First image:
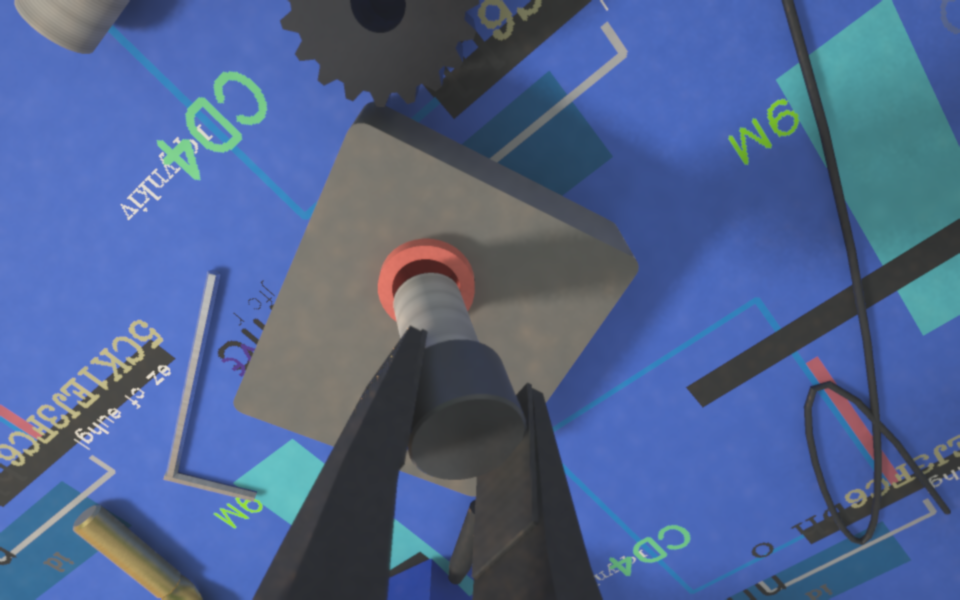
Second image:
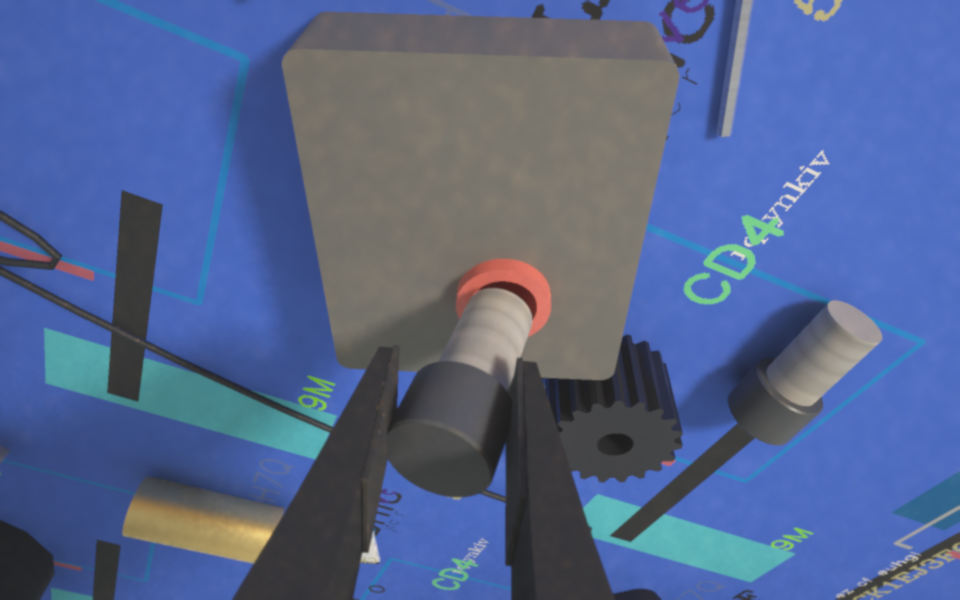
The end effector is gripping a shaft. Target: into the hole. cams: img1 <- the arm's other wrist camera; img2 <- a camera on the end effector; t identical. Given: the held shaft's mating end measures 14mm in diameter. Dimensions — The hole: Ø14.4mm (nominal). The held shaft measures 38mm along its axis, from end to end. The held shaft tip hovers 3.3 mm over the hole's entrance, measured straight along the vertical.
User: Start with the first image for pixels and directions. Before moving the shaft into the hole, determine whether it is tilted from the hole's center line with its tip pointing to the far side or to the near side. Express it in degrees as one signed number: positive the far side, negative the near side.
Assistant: -6.1

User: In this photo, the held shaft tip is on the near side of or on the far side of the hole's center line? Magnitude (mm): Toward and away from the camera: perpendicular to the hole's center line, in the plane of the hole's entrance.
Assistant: Far side, 0.9 mm
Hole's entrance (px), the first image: (426, 290)
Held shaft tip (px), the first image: (427, 301)
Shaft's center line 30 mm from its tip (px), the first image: (457, 403)
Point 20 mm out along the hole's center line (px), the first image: (421, 340)
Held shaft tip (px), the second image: (499, 315)
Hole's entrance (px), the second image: (503, 307)
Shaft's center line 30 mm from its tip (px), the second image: (452, 423)
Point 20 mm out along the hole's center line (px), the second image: (501, 377)
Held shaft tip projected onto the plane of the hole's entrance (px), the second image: (499, 305)
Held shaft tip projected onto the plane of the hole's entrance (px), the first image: (428, 294)

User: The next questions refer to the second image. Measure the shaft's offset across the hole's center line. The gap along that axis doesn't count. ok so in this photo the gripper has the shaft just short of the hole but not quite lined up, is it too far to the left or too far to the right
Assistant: too far to the left

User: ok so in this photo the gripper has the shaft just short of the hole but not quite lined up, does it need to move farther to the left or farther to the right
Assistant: farther to the right
